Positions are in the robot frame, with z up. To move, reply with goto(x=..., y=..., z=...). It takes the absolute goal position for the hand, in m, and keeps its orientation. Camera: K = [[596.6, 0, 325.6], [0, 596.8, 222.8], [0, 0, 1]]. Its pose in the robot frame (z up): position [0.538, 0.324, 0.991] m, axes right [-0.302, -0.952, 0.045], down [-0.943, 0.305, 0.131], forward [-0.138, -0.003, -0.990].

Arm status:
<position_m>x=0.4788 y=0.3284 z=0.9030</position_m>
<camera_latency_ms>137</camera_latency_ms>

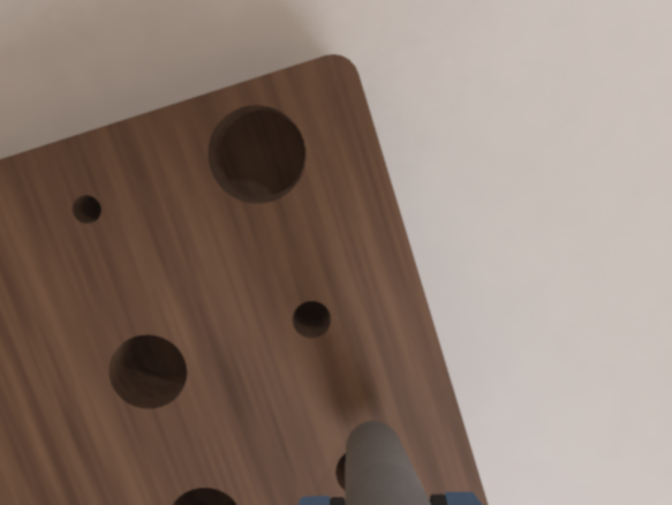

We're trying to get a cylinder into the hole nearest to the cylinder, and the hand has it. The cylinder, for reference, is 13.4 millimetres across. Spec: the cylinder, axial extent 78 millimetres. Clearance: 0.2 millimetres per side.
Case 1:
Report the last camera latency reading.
137 ms

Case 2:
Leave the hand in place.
goto(x=0.4788, y=0.3284, z=0.9030)

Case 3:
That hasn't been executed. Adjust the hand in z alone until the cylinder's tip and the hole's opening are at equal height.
goto(x=0.4788, y=0.3284, z=0.8931)
